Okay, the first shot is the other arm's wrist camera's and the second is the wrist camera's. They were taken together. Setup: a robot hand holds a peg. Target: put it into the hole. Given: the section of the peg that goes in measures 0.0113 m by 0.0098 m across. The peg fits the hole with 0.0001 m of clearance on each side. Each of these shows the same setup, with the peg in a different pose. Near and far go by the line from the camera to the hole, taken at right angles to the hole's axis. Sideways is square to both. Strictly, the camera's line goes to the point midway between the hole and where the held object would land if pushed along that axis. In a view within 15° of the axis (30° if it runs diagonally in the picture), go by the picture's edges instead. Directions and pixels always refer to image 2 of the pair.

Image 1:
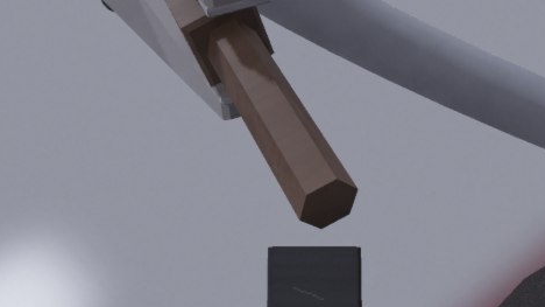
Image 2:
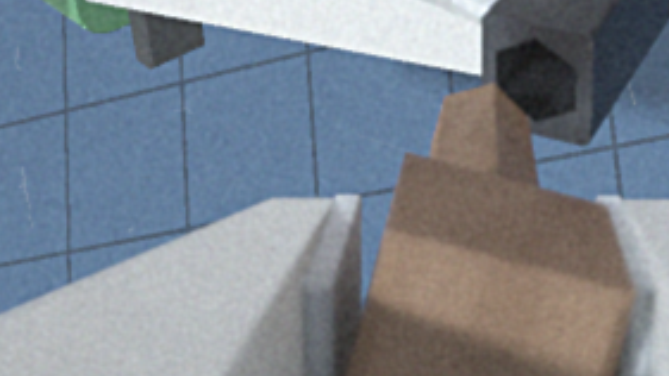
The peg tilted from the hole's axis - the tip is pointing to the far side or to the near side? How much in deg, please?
32 deg to the far side
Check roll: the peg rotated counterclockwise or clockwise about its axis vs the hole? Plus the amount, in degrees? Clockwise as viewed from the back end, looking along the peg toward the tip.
11 deg clockwise
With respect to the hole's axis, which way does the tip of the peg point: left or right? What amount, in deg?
8 deg left
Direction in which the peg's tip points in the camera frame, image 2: [-0.02, -0.19, 0.98]

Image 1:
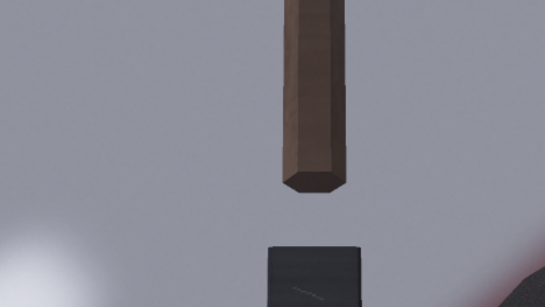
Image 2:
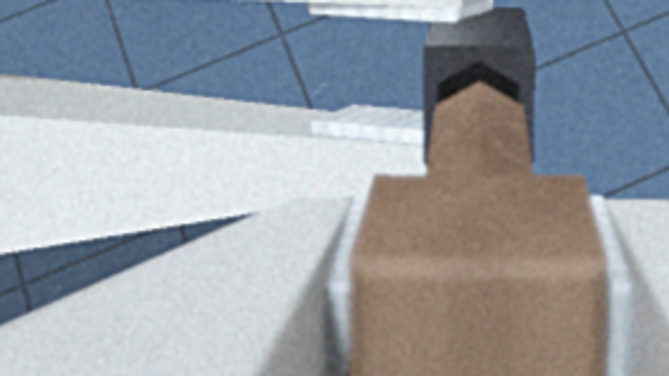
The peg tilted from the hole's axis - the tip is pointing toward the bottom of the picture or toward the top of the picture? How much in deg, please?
0 deg
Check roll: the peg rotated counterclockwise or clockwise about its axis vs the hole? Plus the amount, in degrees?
0 deg
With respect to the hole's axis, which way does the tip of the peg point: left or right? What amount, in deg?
0 deg
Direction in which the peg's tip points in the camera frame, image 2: [-0.02, -0.19, 0.98]

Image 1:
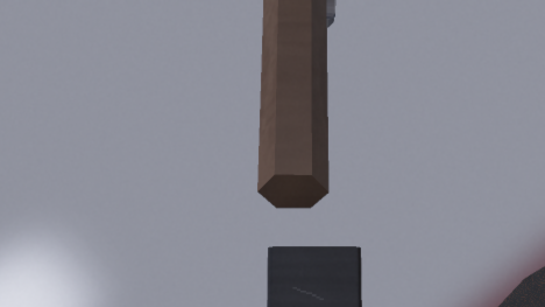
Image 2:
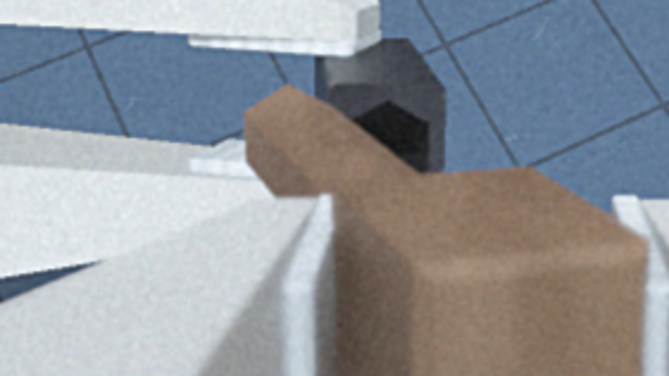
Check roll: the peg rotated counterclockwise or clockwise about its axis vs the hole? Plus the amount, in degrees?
1 deg counterclockwise
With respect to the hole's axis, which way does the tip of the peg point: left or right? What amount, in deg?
11 deg left
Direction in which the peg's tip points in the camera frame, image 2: [-0.35, -0.19, 0.92]
